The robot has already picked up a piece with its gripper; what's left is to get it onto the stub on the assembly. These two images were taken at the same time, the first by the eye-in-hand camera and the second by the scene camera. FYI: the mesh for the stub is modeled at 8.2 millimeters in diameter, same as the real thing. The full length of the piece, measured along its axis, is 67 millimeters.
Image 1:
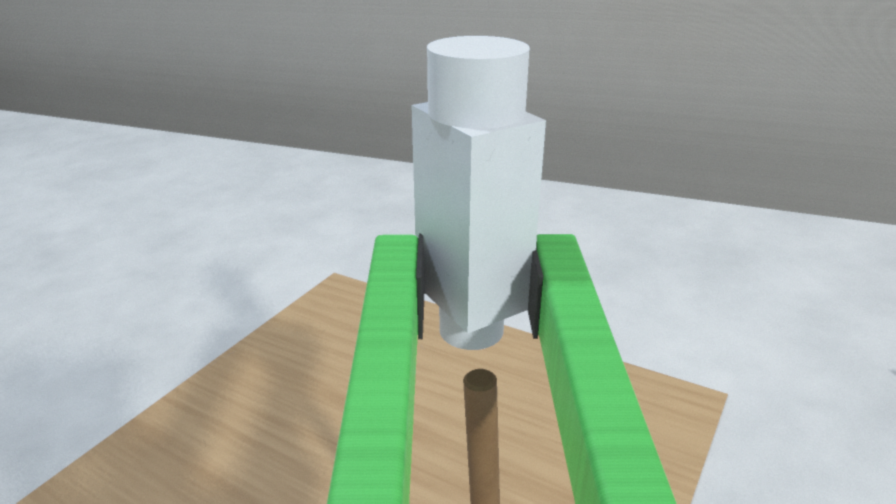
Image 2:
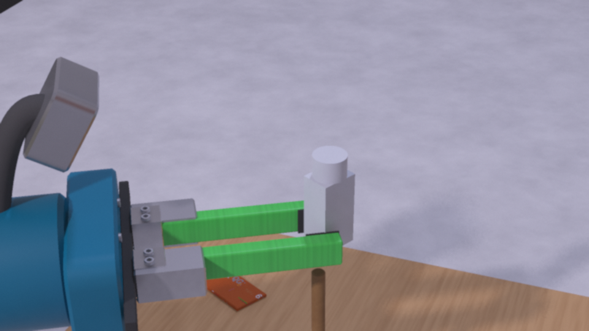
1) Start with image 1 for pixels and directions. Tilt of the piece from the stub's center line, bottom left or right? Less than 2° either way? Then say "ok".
Left
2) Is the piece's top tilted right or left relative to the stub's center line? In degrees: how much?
3° right
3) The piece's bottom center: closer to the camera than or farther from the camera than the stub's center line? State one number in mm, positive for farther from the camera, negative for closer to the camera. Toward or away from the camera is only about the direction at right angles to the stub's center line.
6.1
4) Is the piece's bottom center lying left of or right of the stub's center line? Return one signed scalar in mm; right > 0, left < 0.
-1.6
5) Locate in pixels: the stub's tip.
(480, 377)
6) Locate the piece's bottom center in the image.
(471, 330)
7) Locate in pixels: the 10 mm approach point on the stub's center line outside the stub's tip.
(478, 344)
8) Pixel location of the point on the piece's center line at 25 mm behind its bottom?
(473, 240)
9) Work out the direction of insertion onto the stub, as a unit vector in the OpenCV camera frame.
[0.06, 0.87, 0.50]
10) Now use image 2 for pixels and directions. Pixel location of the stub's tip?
(318, 271)
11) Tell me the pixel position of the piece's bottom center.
(328, 255)
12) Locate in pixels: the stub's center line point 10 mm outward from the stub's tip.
(318, 256)
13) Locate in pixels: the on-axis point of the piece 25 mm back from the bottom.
(328, 219)
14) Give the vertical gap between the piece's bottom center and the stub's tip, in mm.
9.4
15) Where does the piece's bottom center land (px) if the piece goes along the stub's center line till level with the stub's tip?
(328, 268)
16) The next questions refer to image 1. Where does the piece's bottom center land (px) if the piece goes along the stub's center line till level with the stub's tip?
(472, 361)
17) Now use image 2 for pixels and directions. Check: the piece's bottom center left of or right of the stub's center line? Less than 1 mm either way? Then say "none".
Right
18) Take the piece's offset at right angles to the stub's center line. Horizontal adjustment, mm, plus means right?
-5.7 mm
